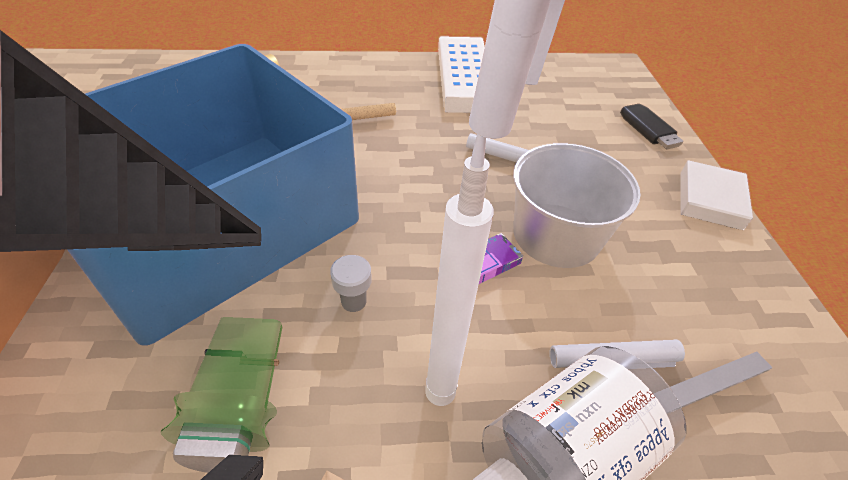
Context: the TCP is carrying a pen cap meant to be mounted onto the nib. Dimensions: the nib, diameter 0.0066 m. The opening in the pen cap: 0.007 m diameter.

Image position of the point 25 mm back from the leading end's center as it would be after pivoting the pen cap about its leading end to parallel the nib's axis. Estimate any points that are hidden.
[509, 10]

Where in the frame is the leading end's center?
[489, 125]

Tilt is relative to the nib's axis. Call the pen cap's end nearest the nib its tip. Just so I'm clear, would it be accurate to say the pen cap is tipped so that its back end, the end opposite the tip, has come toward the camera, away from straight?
Yes

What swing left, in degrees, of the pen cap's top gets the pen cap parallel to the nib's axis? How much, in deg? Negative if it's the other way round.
4

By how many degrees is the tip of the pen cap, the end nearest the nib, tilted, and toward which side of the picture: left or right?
4° to the left

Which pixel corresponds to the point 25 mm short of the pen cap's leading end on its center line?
[518, 15]

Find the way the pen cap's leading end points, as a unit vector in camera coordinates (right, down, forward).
[-0.08, 0.62, 0.78]

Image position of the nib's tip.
[482, 129]

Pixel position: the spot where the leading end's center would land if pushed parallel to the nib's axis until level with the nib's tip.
[488, 131]

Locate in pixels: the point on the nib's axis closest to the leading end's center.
[483, 123]

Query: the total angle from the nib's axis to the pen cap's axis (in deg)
5°
